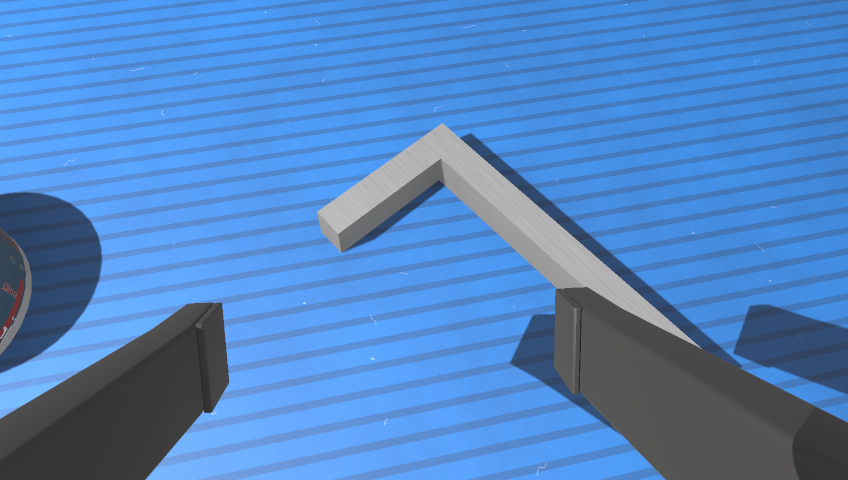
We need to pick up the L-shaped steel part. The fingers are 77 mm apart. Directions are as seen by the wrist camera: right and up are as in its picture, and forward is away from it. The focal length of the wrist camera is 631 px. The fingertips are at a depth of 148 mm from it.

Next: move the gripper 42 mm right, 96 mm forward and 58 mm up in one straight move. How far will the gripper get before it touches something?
All the way
